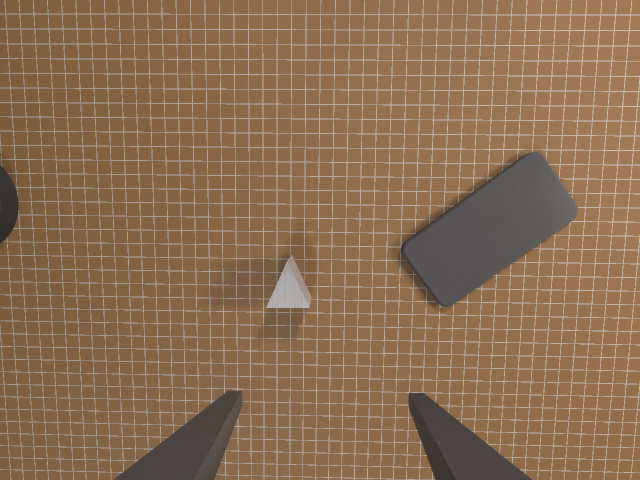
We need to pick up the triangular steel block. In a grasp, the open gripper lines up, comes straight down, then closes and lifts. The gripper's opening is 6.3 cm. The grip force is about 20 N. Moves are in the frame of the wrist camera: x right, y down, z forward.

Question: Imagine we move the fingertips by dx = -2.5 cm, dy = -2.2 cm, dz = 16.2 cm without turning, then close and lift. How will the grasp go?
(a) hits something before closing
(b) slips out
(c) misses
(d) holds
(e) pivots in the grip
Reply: d

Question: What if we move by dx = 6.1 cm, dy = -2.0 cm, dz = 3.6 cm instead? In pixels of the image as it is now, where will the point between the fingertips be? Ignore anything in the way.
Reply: [450, 323]

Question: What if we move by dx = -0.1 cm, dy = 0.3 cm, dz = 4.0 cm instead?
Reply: [321, 366]

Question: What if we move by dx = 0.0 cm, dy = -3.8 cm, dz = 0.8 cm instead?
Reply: [324, 295]

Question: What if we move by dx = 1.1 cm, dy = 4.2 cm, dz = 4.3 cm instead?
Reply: [346, 440]

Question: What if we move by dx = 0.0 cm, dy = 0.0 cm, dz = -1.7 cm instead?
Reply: [326, 422]

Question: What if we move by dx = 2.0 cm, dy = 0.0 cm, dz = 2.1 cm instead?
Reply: [369, 375]

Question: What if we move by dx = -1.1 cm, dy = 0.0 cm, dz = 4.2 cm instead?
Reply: [302, 359]

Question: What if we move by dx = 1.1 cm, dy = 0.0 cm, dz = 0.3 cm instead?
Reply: [352, 394]
